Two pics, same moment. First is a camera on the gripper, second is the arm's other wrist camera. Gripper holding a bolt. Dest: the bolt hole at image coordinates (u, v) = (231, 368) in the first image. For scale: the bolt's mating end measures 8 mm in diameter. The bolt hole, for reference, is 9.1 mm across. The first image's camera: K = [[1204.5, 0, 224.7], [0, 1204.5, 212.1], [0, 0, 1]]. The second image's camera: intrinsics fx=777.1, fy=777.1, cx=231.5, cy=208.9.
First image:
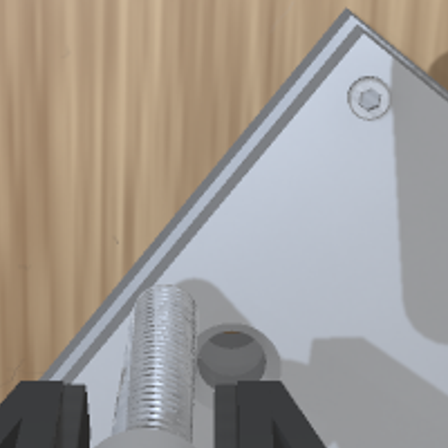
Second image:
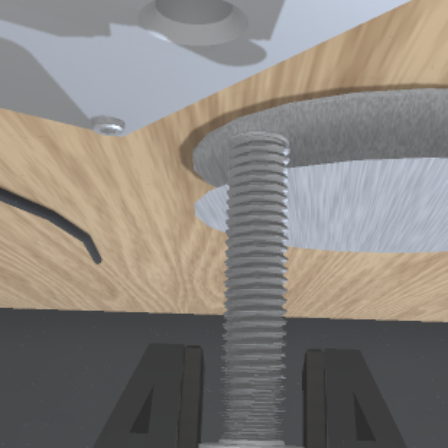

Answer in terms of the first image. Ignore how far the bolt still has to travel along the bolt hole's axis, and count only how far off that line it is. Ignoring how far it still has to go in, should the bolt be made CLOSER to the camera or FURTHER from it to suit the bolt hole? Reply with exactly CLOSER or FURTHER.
FURTHER

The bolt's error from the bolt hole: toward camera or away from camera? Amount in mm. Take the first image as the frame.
Toward camera, 12 mm.

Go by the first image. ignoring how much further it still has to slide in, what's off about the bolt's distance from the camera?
it's too close

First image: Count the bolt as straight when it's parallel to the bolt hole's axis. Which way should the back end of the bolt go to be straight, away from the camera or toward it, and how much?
Toward the camera, 2 degrees.

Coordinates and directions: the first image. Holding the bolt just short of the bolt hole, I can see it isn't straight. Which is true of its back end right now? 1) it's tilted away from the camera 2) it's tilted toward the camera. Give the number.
1

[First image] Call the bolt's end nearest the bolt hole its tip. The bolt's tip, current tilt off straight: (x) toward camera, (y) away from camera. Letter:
x

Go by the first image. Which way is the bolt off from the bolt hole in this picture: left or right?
left

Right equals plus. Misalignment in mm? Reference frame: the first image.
-9 mm

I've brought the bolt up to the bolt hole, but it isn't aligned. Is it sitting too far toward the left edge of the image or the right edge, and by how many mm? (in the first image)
The left edge, 9 mm
